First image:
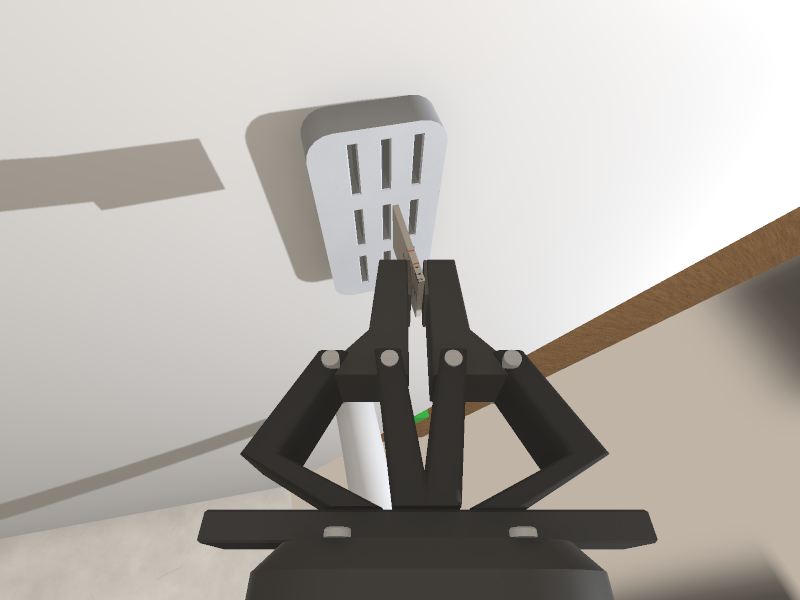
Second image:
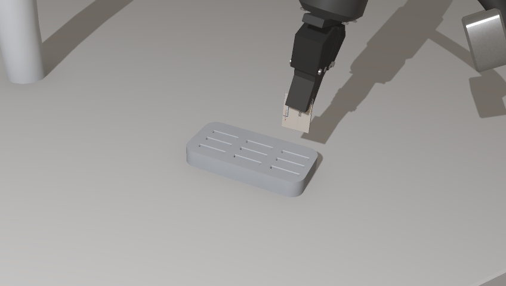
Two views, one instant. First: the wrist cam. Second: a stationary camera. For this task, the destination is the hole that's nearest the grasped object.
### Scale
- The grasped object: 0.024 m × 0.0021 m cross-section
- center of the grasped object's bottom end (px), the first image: (395, 227)
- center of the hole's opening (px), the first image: (385, 166)
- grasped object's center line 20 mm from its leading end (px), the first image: (410, 271)
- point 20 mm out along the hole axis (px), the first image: (398, 201)
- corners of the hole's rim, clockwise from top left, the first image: (381, 141), (389, 139), (389, 188), (382, 190)
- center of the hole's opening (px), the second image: (289, 162)
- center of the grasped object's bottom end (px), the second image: (295, 129)
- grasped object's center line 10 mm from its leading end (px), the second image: (296, 119)
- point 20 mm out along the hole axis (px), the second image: (292, 143)
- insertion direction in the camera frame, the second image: [-0.05, 0.83, 0.55]
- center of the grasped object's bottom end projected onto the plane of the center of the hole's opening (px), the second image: (291, 160)
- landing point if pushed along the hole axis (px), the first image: (375, 168)
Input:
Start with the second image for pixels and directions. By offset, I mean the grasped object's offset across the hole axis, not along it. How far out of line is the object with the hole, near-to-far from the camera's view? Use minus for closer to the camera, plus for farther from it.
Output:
+4.2 mm
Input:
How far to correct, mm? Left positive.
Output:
1.3 mm
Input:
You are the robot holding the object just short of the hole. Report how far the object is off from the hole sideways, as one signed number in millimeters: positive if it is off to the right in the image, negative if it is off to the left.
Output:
+1.3 mm
